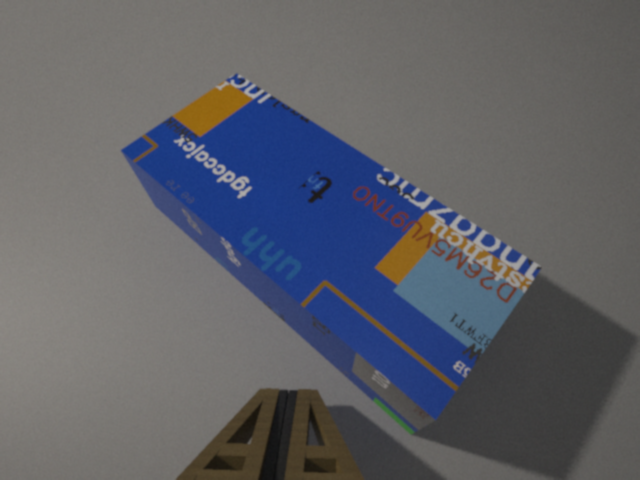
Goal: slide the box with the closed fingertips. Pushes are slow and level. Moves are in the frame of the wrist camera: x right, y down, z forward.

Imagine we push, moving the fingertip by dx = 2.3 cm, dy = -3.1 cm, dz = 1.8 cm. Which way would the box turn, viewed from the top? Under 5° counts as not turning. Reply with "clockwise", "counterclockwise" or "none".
counterclockwise

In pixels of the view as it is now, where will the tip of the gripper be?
(368, 271)

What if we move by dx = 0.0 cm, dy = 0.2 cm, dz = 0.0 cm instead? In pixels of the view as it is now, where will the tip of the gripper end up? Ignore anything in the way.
(288, 404)

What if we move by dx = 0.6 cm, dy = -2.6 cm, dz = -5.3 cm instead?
(305, 348)
